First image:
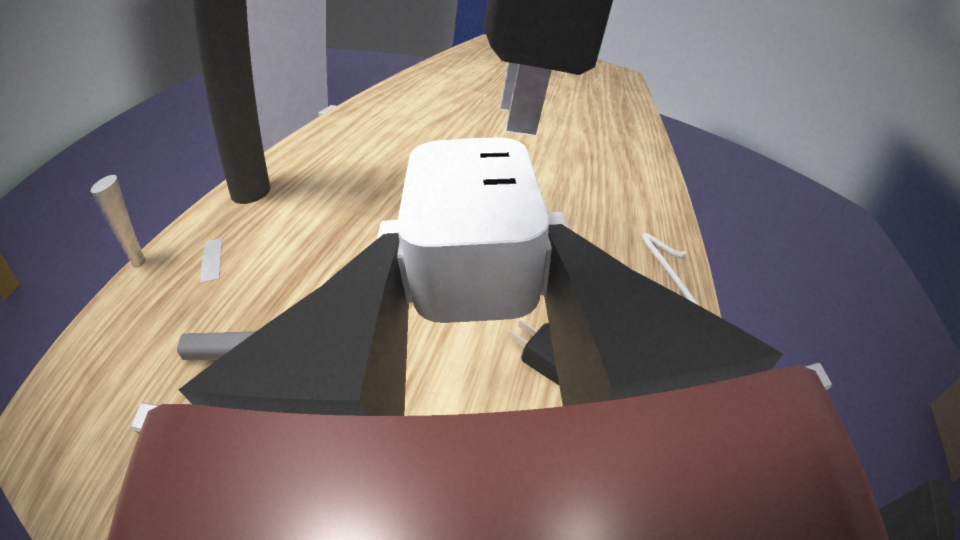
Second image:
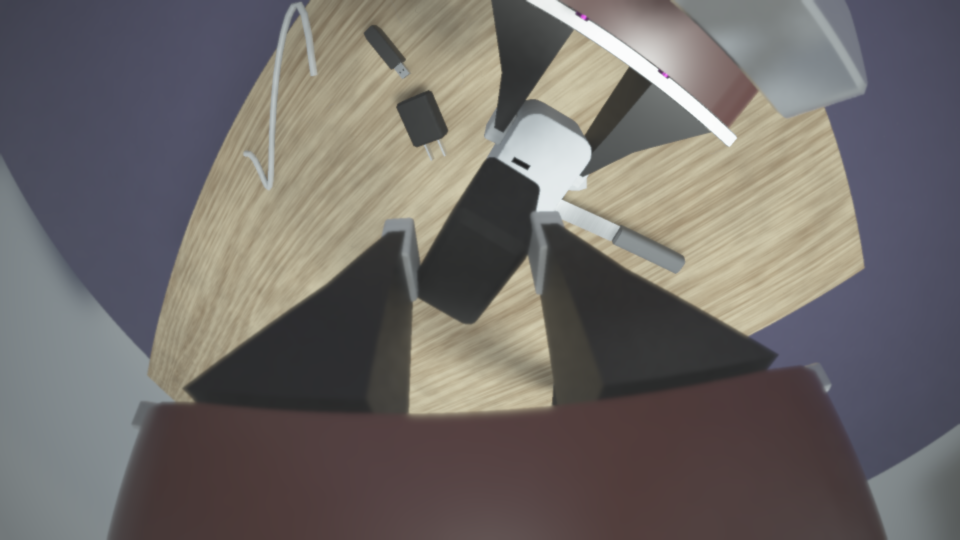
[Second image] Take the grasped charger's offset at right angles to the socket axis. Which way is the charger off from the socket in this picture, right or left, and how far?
Left, 3.8 mm

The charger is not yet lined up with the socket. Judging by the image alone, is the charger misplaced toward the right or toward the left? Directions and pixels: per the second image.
Toward the left

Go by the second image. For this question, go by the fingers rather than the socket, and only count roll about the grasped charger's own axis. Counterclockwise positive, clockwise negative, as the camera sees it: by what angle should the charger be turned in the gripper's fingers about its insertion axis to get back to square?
31°

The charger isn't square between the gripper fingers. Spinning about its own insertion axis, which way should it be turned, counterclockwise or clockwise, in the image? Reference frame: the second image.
counterclockwise

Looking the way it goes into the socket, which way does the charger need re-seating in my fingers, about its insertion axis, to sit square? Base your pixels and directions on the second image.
Counterclockwise

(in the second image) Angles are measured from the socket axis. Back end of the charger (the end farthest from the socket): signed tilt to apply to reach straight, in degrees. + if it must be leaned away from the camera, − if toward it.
5°

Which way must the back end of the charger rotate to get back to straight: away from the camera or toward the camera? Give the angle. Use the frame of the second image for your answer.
Away from the camera, 5°

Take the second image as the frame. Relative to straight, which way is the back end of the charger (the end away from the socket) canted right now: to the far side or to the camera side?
Camera side

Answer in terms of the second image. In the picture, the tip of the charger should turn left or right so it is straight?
left

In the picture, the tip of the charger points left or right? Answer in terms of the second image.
right

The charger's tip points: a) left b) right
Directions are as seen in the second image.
b

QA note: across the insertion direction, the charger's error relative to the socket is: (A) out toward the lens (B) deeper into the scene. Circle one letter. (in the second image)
A
